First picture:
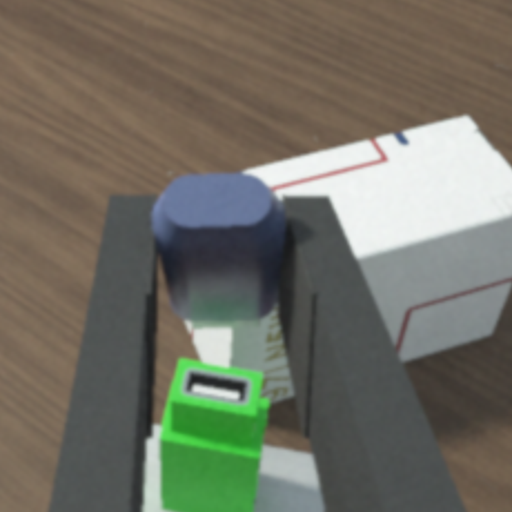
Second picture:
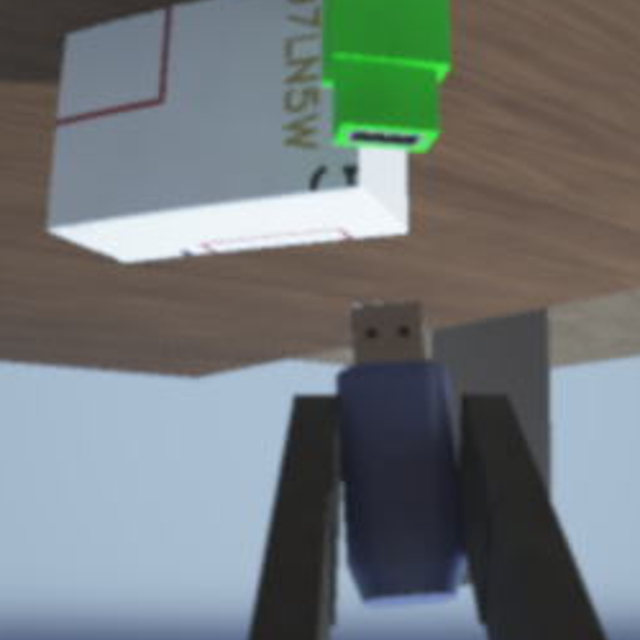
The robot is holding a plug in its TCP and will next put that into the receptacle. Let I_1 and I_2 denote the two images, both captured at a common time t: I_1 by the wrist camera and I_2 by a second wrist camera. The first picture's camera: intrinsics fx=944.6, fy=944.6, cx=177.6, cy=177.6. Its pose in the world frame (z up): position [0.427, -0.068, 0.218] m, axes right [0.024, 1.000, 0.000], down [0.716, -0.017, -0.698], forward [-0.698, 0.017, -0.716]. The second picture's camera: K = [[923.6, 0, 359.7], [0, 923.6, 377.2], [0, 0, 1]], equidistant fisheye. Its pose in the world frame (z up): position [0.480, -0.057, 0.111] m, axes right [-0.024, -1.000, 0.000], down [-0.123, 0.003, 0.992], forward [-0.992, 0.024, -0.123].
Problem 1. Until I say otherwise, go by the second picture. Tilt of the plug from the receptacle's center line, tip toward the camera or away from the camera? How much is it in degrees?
18° away
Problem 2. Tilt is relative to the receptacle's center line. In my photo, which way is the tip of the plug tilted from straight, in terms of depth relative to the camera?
Away from the camera
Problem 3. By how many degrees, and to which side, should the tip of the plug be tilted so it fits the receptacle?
4° to the right
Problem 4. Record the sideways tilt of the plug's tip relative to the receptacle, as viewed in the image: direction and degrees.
Left, 4°
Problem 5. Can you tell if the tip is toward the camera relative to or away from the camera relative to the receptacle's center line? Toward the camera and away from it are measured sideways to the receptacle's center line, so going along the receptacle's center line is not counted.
Toward
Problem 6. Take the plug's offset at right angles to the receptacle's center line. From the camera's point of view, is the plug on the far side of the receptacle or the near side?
The near side
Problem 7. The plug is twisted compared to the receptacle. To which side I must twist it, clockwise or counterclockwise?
Clockwise
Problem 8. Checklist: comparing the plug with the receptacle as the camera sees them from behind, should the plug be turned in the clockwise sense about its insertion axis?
Yes
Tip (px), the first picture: (224, 316)
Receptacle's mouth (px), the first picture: (216, 386)
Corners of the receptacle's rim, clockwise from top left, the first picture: (190, 371), (247, 382), (243, 401), (185, 391)
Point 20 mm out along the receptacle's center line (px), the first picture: (219, 330)
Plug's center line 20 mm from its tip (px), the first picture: (222, 277)
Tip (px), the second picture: (385, 309)
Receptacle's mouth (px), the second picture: (384, 138)
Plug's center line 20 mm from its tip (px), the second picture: (394, 418)
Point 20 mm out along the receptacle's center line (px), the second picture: (385, 241)
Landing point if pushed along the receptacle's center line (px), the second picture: (383, 124)
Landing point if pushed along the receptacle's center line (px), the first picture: (219, 414)
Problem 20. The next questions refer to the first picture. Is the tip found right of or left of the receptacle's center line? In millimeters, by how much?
0.8 mm right
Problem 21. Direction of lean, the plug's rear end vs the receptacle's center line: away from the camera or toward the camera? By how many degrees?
18° toward
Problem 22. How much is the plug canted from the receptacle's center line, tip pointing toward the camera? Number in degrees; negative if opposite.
-18
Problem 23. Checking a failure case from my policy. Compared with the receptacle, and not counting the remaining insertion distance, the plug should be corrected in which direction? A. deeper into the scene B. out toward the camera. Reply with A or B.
A
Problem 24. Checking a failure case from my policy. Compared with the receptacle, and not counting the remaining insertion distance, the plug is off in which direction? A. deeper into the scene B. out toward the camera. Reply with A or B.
B
